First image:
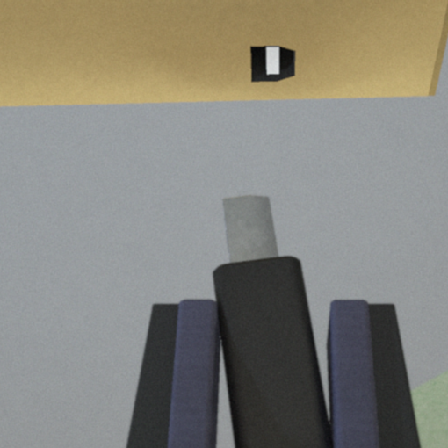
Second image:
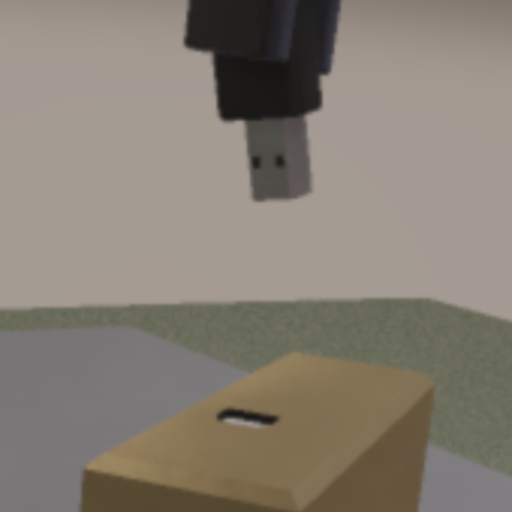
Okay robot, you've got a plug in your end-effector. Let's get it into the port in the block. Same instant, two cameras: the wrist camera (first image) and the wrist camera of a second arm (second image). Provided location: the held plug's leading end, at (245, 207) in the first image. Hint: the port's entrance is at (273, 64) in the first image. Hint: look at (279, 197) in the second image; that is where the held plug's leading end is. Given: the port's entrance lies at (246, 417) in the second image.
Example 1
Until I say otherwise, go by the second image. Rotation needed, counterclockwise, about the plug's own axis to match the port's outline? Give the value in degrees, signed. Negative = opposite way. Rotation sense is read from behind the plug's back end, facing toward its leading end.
0.0

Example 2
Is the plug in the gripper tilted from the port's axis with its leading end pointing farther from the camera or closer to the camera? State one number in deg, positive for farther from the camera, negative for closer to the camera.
3.5

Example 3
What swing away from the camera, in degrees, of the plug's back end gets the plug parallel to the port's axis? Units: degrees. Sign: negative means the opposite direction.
3.5

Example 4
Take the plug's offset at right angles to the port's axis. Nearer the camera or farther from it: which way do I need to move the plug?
Nearer the camera.

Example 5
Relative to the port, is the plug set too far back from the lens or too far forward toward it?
Too far back from the lens, 5.2 mm.

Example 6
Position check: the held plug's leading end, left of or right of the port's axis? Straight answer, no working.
Right

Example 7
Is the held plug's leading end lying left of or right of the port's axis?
Right
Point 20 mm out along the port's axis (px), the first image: (277, 148)
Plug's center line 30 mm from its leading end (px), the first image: (273, 388)
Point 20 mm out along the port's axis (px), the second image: (259, 283)
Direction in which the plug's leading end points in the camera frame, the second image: [0.11, 0.95, 0.28]
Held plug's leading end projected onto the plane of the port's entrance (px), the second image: (258, 410)
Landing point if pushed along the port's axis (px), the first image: (242, 64)

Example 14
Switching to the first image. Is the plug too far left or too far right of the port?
left

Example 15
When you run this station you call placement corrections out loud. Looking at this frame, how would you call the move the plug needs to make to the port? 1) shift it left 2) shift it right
2

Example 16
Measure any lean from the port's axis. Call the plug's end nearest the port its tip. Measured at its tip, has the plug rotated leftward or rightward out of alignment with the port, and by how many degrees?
Leftward, 6.3°

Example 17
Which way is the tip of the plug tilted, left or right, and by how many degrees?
Left, 6.3 degrees

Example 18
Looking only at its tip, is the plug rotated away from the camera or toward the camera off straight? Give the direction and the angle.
Toward the camera, 8.9°

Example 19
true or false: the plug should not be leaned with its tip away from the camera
false
